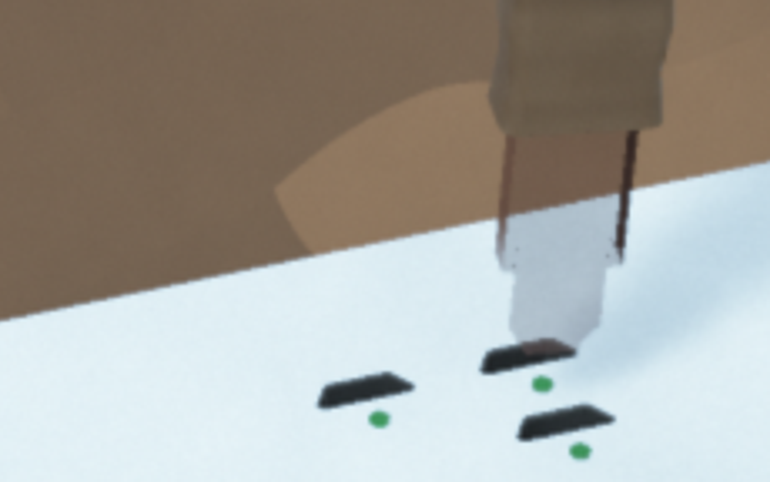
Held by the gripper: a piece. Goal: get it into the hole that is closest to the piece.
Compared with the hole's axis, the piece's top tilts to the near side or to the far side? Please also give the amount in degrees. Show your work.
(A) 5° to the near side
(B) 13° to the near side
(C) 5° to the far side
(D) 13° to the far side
If it were straight, the piece would be seen about 49° from end-on
It's seen about 54° from end-on
Its top leans 54 - 49 = 5° to the far side, so its lower end points to the near side
=> C
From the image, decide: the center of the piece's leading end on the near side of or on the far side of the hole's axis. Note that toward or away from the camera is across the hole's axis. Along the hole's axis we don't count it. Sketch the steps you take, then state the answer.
Lower end at (548, 348), hole at (562, 421)
Gap along the axis ≈ 7.4 mm
Pushed straight in, it lands at (544, 411)
Its miss has a component of 9.0 px to the far side
Scale that way ≈ 7.4 px/mm
Offset = 9.0 / 7.4 = 1.2 mm
=> Far side
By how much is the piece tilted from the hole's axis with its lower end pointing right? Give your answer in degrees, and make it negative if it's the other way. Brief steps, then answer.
Lower end at (548, 348)
30 mm back along its center line: (579, 66)
If it were straight, that would be at (568, 84)
The difference has a component of 9.5 px right
At about 11.72 px/mm, that's 9.5 / 11.72 = 0.8 mm
Its top leans asin(0.8 / 30) = 2° that way, so its lower end points left
=> -2
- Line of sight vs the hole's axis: 48°
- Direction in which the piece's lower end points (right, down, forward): [-0.02, 0.78, 0.63]
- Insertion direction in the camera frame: [0.02, 0.72, 0.69]
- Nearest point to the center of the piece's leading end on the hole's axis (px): (567, 358)
